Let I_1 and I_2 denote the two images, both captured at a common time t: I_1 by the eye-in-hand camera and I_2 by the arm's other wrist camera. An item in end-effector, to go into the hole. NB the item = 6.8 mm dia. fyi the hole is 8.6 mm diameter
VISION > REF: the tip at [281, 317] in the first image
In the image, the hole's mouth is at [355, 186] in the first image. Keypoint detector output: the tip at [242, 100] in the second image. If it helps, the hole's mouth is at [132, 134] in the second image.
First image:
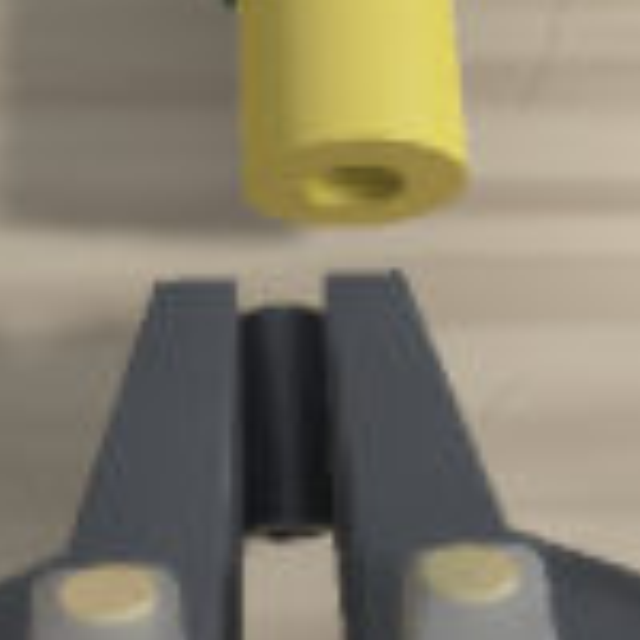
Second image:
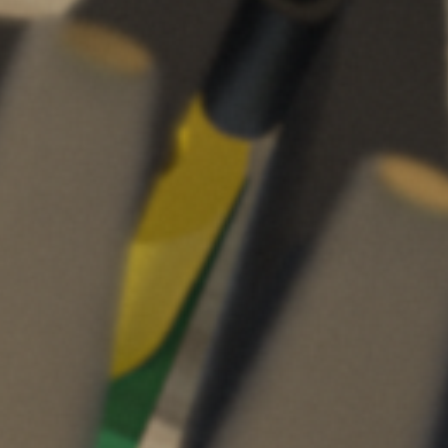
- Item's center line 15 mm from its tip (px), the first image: [288, 505]
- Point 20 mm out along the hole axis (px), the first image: [369, 419]
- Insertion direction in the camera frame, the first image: [-0.06, -0.88, 0.46]
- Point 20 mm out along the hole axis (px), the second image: [187, 2]
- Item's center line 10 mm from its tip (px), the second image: [275, 32]
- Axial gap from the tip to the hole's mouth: 11.4 mm
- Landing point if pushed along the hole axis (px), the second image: [208, 170]
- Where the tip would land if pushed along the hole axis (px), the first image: [276, 187]
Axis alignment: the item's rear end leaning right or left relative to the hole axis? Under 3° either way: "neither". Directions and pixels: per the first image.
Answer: neither
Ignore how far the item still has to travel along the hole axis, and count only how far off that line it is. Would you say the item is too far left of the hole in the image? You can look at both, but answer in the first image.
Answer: Yes
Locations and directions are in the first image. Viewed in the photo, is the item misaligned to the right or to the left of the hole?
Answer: Left
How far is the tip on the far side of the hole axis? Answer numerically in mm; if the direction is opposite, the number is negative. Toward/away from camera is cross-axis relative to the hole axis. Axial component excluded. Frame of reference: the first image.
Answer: -0.5
